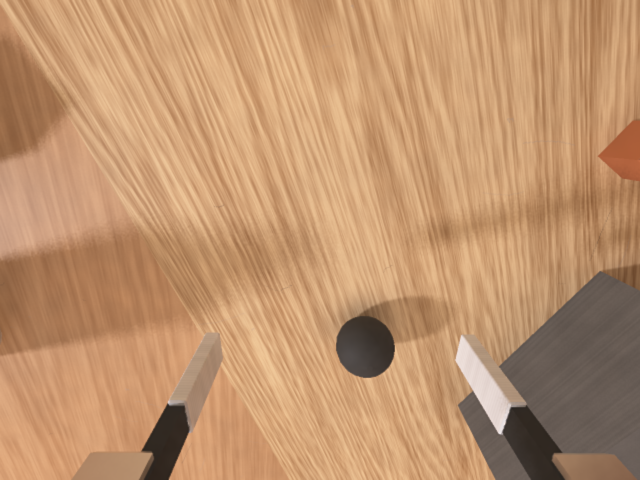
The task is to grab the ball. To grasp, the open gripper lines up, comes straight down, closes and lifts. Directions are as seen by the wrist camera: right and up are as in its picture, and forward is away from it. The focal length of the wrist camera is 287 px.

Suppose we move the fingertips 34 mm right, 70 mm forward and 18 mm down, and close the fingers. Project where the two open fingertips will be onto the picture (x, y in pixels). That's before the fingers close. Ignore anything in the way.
(310, 333) and (458, 334)

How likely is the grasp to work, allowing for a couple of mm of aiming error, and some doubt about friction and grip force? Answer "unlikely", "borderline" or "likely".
likely

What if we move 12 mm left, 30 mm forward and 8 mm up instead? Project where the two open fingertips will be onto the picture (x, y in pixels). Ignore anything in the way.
(218, 308) and (407, 310)

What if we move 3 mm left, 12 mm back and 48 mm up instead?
(203, 226) and (466, 229)

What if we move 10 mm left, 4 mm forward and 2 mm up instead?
(202, 338) and (430, 340)

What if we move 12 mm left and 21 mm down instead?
(191, 398) and (427, 399)

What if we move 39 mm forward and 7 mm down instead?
(246, 331) and (423, 333)

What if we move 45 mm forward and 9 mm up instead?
(248, 300) and (420, 301)
